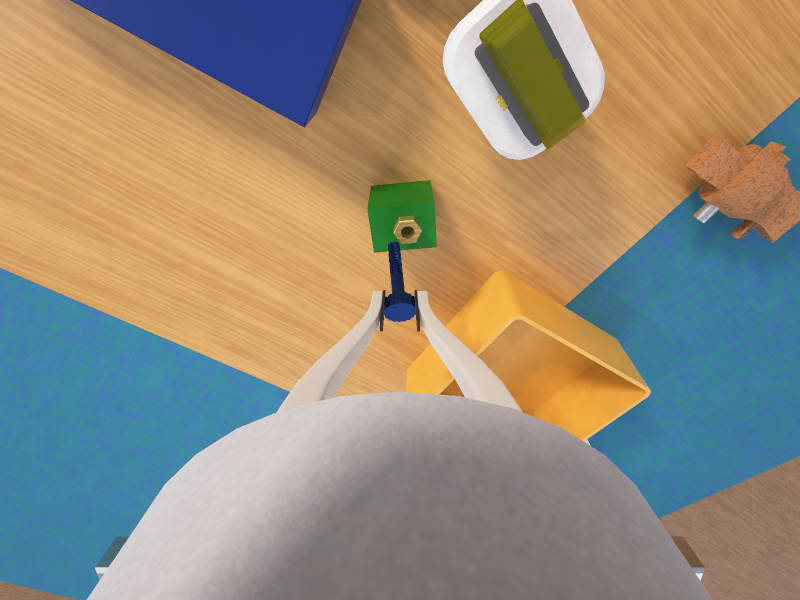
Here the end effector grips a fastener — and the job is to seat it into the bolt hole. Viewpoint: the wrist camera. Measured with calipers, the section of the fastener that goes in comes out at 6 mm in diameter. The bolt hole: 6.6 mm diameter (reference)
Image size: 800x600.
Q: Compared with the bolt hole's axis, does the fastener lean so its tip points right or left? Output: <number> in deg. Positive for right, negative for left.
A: -4
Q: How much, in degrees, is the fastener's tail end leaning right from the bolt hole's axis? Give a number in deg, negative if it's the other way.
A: 4
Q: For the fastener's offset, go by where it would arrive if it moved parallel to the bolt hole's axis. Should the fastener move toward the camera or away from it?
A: toward
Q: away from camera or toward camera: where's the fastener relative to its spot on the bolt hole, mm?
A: away from camera, 6.5 mm
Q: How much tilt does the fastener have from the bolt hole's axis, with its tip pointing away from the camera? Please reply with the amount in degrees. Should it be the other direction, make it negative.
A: -18
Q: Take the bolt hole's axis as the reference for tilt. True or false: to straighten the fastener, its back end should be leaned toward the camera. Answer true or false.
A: true
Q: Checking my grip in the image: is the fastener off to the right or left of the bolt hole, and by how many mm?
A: Left, 6.8 mm
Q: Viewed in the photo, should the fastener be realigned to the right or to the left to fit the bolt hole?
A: Right
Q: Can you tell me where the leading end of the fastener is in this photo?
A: (393, 245)
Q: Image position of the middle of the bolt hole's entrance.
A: (407, 232)
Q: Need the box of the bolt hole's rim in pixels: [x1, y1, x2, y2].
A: [400, 226, 414, 238]
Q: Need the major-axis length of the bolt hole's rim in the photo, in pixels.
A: 14
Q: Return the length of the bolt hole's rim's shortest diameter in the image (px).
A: 12
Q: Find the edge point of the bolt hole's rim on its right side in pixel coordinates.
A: (414, 232)
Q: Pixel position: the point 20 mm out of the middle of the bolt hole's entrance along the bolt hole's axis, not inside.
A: (408, 252)
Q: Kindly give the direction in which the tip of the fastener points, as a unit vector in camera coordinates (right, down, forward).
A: [-0.08, -0.79, 0.60]
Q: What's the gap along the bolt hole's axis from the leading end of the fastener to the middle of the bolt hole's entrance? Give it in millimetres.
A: 1.0 mm
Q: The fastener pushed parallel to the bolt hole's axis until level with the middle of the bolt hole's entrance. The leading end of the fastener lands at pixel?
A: (393, 244)
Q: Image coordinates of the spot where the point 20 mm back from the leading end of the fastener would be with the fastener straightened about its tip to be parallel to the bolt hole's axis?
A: (393, 266)
